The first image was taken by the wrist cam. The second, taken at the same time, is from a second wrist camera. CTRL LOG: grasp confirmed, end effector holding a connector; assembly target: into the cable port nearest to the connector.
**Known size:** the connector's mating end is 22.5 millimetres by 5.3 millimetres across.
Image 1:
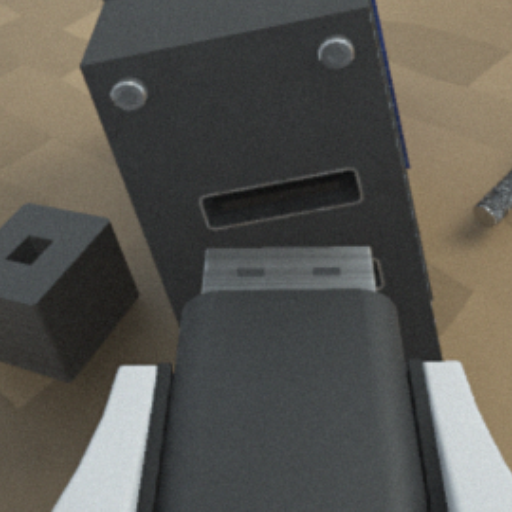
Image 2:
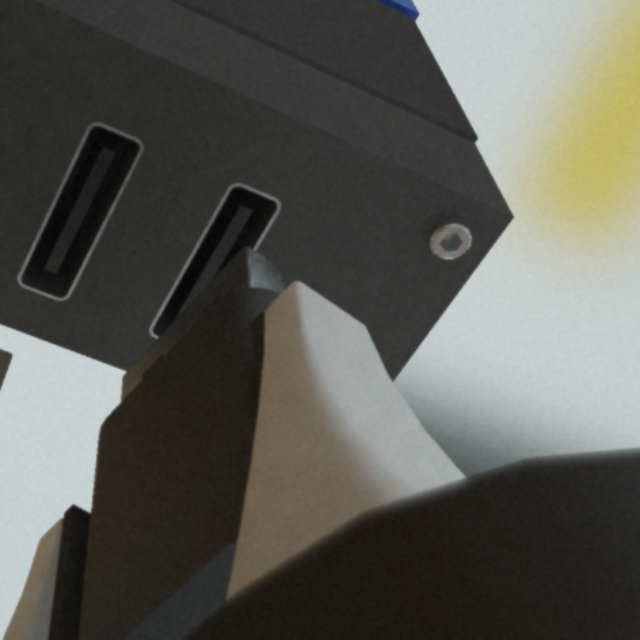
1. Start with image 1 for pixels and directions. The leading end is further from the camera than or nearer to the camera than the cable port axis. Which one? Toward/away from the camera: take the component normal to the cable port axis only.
Further
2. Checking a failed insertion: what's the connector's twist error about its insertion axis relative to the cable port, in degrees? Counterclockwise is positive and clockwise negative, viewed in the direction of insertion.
-12°
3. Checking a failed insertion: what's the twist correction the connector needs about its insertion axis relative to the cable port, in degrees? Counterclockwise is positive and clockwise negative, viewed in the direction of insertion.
12°
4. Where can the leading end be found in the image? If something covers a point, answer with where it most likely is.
[288, 261]
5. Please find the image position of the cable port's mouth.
[281, 199]
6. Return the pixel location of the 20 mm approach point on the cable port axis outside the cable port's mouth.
[281, 298]
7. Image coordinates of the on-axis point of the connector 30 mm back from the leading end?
[291, 455]
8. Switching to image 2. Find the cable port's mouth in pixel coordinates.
[212, 270]
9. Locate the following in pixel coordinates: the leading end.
[199, 324]
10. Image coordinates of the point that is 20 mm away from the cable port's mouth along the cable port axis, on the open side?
[217, 373]
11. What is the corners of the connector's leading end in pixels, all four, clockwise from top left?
[245, 243], [283, 269], [157, 399], [120, 377]
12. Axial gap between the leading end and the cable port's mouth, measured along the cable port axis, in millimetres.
11.5 mm
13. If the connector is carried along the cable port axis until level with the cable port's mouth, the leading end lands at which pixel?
[198, 269]
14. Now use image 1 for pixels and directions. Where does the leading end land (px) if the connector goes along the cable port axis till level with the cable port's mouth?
[287, 207]
